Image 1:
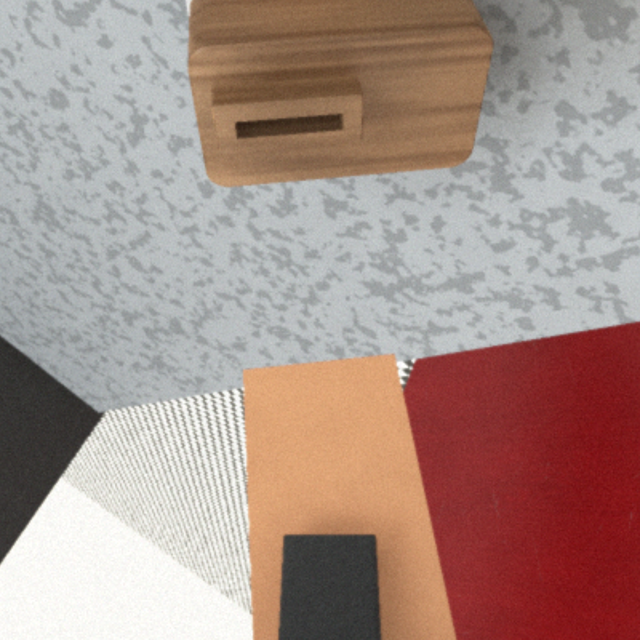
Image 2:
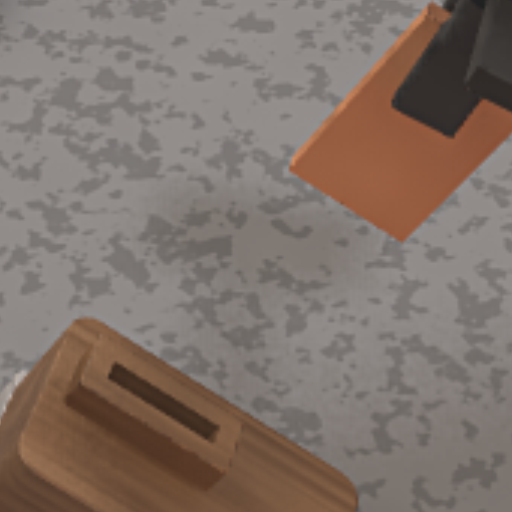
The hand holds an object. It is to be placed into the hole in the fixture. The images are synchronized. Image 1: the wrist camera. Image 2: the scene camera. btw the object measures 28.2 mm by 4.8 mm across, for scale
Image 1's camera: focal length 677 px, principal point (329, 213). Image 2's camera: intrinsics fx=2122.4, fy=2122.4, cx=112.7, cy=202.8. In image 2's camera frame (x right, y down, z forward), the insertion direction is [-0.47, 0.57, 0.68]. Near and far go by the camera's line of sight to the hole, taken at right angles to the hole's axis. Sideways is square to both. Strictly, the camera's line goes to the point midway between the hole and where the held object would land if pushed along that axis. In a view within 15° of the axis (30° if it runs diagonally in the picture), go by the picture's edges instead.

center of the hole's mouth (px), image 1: (289, 126)
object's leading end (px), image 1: (319, 367)
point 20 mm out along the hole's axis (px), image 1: (296, 176)
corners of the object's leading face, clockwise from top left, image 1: (243, 369), (394, 353), (392, 366), (245, 382)
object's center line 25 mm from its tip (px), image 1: (336, 502)
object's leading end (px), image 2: (347, 199)
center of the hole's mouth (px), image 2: (164, 402)
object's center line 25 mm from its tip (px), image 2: (415, 127)
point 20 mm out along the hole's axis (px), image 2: (207, 357)
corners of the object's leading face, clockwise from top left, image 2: (292, 156), (406, 228), (401, 243), (287, 170)
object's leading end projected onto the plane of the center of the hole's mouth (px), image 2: (164, 389)
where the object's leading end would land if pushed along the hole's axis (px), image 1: (285, 115)
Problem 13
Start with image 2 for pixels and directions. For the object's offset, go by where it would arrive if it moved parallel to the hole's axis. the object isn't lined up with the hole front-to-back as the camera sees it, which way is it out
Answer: back, away from the camera
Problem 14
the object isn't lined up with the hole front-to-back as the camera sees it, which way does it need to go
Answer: forward, toward the camera
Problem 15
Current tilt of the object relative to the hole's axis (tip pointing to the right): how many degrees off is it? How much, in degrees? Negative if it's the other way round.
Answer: 0
